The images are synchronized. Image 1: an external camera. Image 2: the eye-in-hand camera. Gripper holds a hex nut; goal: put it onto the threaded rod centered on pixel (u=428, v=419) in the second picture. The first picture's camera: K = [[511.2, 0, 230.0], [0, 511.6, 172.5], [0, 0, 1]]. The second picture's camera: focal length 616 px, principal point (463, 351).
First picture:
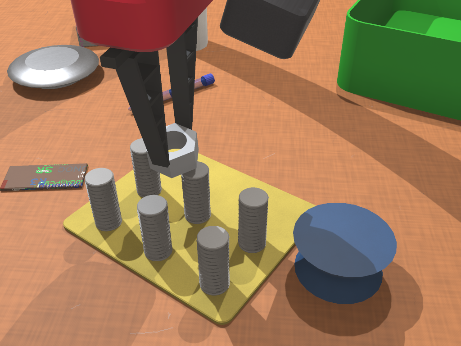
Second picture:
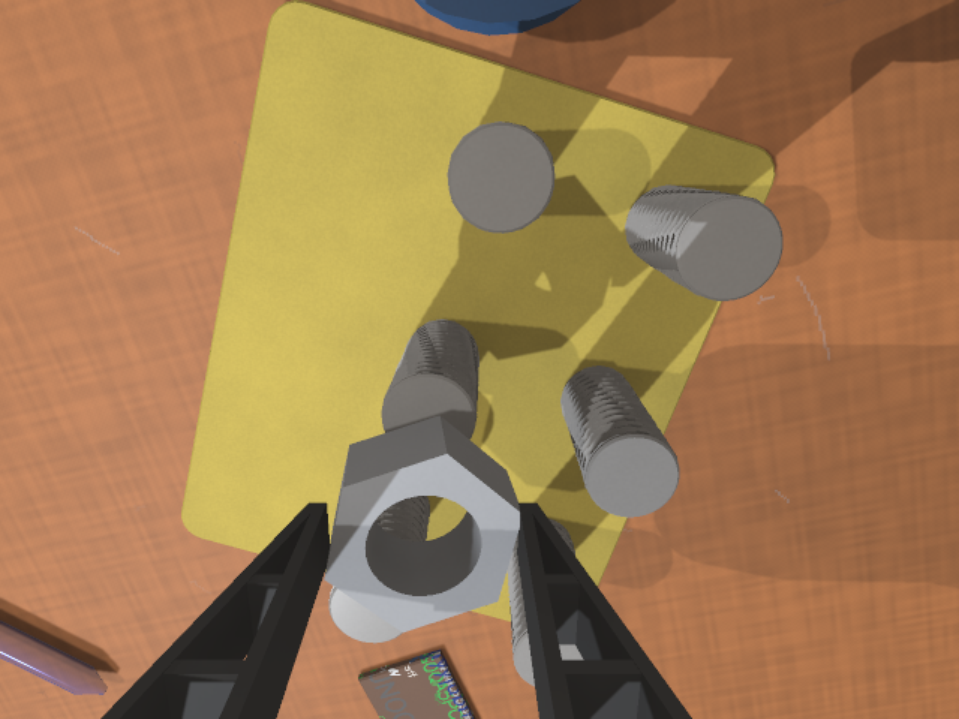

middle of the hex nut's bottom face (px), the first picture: (174, 158)
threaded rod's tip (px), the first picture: (194, 169)
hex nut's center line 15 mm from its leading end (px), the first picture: (172, 143)
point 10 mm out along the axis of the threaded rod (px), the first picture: (194, 157)
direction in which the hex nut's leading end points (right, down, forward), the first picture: [0.05, 0.68, 0.73]
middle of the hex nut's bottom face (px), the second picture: (419, 497)
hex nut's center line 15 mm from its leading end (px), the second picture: (423, 540)
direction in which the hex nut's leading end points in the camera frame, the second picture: [-0.11, -0.29, 0.95]
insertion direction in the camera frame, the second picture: [0.03, -0.30, 0.95]
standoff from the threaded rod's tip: 3.9 mm
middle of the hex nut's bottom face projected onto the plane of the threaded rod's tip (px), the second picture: (421, 488)
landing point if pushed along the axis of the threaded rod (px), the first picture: (175, 163)
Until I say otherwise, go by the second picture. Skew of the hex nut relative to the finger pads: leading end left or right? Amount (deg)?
left, 6.3 deg
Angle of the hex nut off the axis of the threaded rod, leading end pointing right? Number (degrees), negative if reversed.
-8.1
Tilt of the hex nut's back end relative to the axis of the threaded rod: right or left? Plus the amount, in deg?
right, 8.1 deg
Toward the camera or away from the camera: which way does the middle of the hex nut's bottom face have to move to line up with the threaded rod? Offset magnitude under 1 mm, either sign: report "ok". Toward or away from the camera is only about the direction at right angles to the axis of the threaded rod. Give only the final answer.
toward
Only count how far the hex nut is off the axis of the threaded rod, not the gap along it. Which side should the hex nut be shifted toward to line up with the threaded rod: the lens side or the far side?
the lens side
